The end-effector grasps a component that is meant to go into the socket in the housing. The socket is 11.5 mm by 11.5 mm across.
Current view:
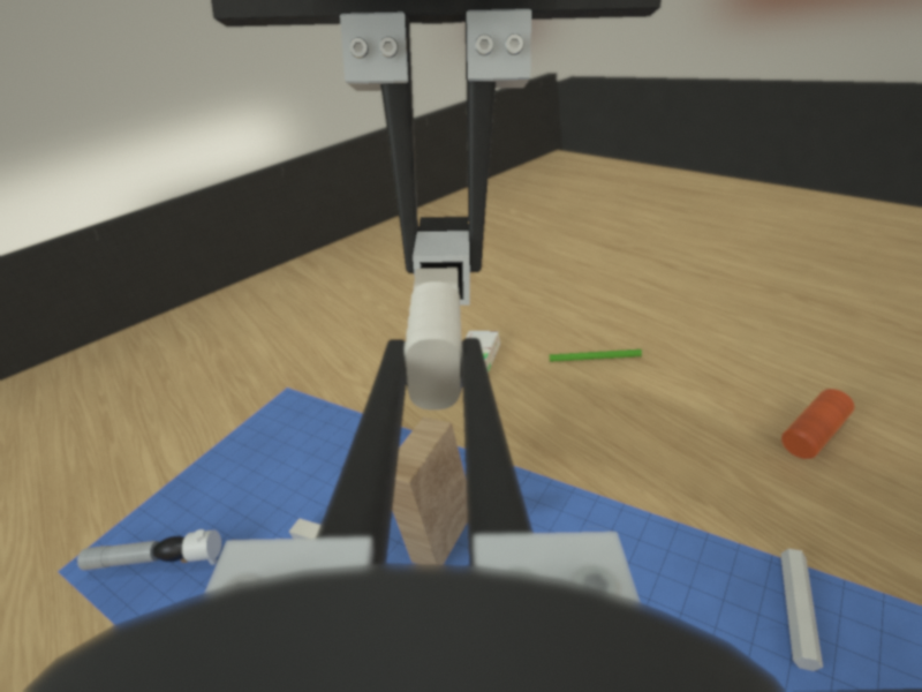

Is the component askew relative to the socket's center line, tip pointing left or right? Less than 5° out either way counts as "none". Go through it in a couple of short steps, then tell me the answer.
Tip at (437, 286)
30 mm back along its center line: (434, 344)
If it were straight, that would be at (432, 348)
The difference has a component of 2.3 px right
At about 4.64 px/mm, that's 2.3 / 4.64 = 0.5 mm
Its tail end leans asin(0.5 / 30) = 1° that way, so its tip points left
Answer: none
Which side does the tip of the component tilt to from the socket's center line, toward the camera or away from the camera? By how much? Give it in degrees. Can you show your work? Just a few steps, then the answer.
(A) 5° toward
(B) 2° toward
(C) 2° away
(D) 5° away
Tip at (437, 286)
30 mm back along its center line: (434, 344)
If it were straight, that would be at (432, 348)
The difference has a component of 4.2 px toward the camera
At about 3.9 px/mm, that's 4.2 / 3.9 = 1.1 mm
Its tail end leans asin(1.1 / 30) = 2° that way, so its tip points away from the camera
Answer: C
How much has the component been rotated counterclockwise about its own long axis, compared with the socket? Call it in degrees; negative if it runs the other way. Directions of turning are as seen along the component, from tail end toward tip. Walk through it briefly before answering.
Across its tip, its midline runs from (418, 286) to (456, 286)
Matched to the socket, that would run from (418, 287) to (456, 286)
So it's rolled about 1° clockwise
Answer: -1
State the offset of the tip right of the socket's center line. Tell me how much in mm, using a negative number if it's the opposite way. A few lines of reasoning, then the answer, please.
Tip at (437, 286), socket at (442, 281)
Gap along the axis ≈ 12.6 mm
Pushed straight in, it lands at (438, 266)
Its miss has a component of 4.4 px left
Scale that way ≈ 3.53 px/mm
Offset = 4.4 / 3.53 = 1.2 mm
Answer: -1.2
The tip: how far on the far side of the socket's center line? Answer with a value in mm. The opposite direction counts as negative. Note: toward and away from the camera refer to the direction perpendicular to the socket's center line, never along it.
-4.5
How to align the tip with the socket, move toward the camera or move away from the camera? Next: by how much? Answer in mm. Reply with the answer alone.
away, 4.5 mm
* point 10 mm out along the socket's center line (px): (441, 297)
